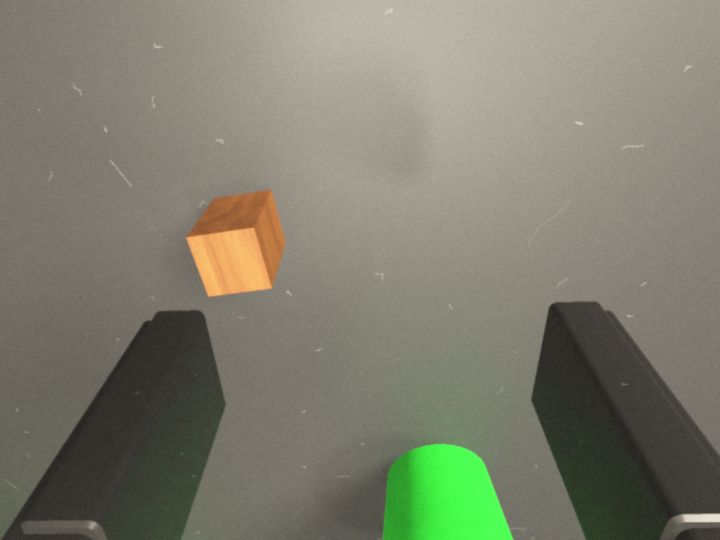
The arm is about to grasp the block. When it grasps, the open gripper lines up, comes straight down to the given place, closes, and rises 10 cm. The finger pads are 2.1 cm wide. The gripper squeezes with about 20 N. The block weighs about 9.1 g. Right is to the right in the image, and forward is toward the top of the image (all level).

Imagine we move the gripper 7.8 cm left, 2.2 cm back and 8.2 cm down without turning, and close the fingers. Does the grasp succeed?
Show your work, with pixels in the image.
Open fingertips: (68, 252) and (233, 248)
Their height above the table: 1.5 cm
Way in: a finger hits the block at (219, 241).
Answer: No

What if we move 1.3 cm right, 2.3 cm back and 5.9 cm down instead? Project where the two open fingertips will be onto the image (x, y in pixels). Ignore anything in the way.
(319, 291) and (509, 287)

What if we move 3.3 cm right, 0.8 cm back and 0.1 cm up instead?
(394, 398) and (709, 393)
